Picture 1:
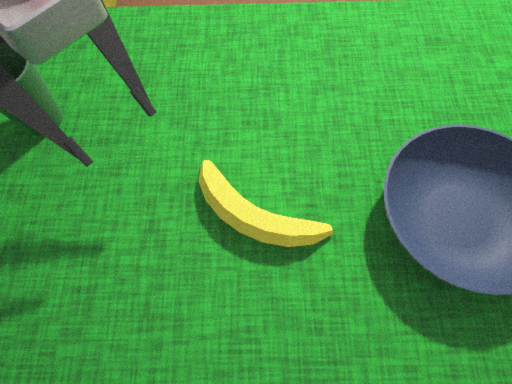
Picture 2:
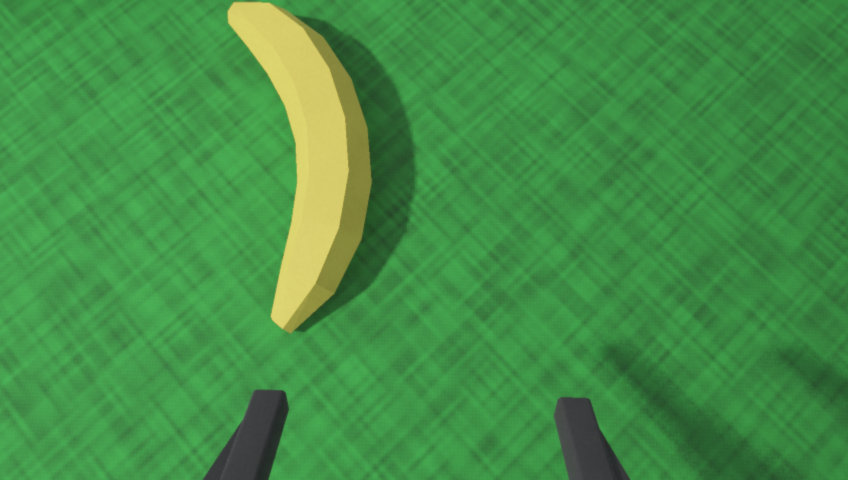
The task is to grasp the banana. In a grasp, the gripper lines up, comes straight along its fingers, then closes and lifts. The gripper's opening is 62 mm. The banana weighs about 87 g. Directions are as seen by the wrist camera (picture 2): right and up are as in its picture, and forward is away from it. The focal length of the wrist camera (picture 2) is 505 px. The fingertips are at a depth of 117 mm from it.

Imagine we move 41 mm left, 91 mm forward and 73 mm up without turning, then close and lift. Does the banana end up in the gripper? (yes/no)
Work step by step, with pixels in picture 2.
Open fingertips: (248, 153) and (398, 157)
Their height above the table: 32 mm
Way in: clear.
Between the pads: nothing. They close 3 mm short of it.
Answer: no
